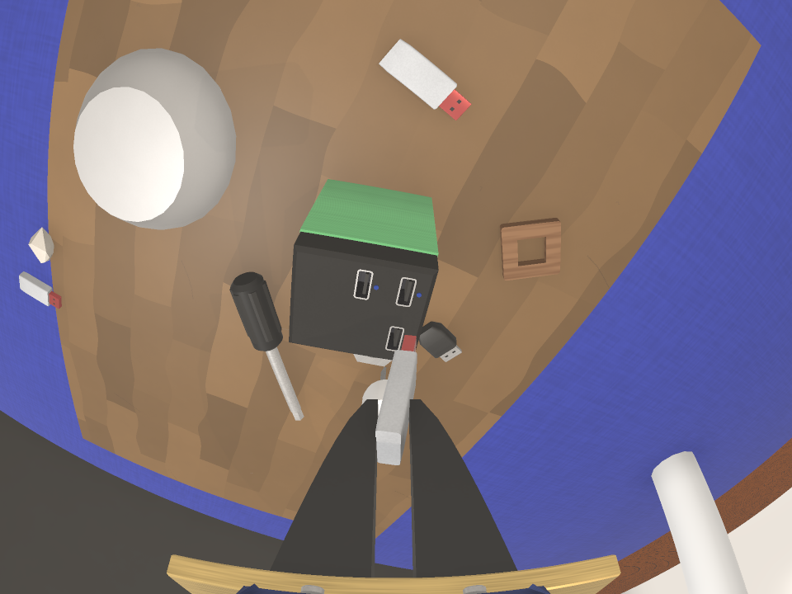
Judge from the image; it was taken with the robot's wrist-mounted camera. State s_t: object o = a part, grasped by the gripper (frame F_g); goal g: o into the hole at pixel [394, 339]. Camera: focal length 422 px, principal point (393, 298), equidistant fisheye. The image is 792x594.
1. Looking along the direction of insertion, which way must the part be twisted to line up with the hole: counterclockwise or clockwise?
clockwise

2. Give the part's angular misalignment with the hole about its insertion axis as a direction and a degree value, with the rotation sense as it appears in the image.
anticlockwise 10.4 deg
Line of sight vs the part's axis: 40.2°
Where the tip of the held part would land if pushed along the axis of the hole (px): (410, 318)
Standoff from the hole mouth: 18.6 mm
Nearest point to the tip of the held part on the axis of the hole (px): (393, 368)

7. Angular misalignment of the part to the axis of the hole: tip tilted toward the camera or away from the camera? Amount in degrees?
Away, 1.2°
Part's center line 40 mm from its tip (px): (392, 427)
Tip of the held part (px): (410, 347)

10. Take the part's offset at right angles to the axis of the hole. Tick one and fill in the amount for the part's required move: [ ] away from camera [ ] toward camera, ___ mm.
Away from camera, 11.8 mm

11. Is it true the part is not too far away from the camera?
Yes

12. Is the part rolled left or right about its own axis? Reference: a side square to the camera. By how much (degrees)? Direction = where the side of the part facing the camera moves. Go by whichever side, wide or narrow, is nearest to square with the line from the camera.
Left, 7.6°
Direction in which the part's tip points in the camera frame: [0.16, -0.54, 0.83]
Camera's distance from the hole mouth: 18.3 cm
